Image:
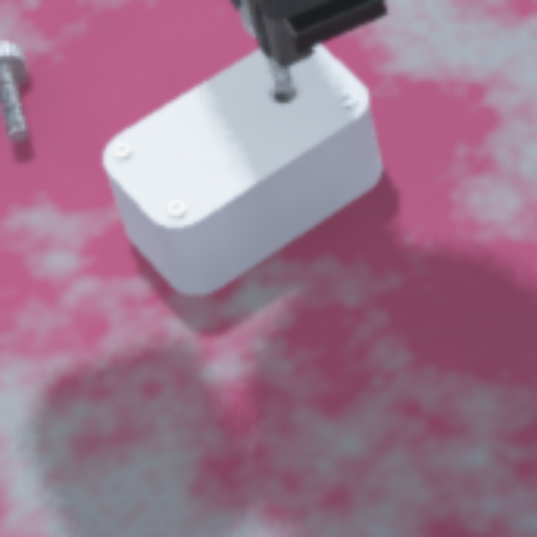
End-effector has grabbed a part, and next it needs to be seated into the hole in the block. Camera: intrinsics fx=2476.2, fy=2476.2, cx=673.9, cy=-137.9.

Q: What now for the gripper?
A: It's lined up and straight, so slide it straight in.
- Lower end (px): [283, 87]
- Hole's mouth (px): [285, 91]
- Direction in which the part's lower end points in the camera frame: [0.05, 0.73, 0.68]
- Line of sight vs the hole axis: 43°
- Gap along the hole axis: 1.9 mm
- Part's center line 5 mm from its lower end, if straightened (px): [280, 73]
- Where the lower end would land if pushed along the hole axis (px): [285, 92]
